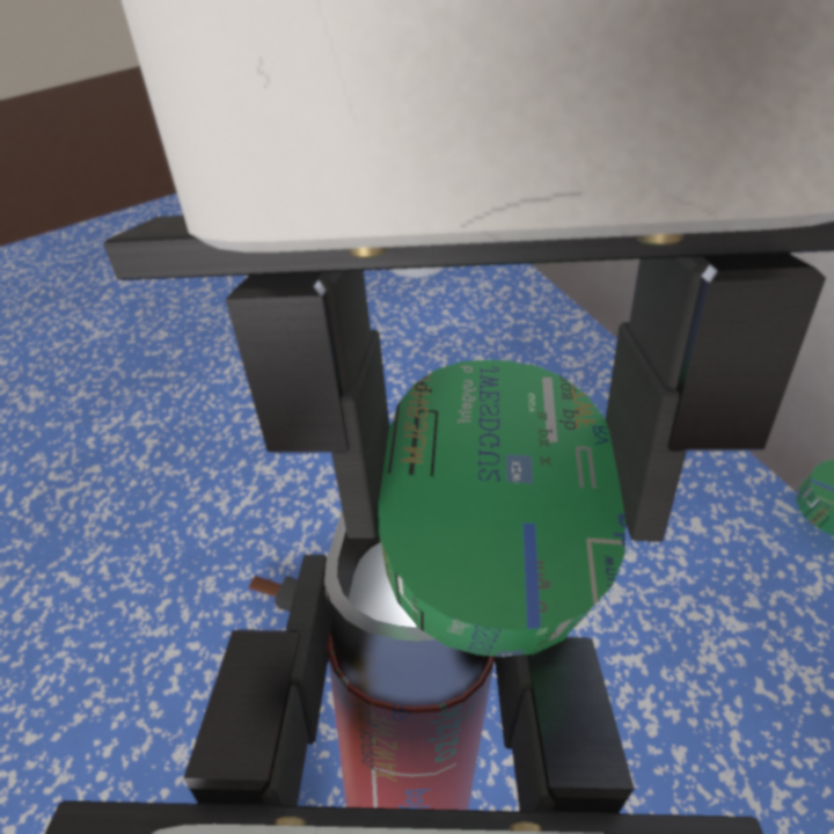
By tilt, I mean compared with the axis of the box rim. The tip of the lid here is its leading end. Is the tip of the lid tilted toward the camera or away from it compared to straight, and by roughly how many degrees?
Away from the camera, 21°
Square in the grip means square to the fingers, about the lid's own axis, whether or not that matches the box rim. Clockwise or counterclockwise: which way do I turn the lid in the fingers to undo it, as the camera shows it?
counterclockwise
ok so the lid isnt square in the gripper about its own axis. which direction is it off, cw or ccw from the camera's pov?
cw
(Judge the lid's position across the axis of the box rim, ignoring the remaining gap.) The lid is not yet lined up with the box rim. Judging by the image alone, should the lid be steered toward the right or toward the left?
Toward the left
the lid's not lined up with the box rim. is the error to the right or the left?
to the right
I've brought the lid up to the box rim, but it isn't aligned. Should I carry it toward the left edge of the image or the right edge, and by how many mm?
The left edge, 16 mm
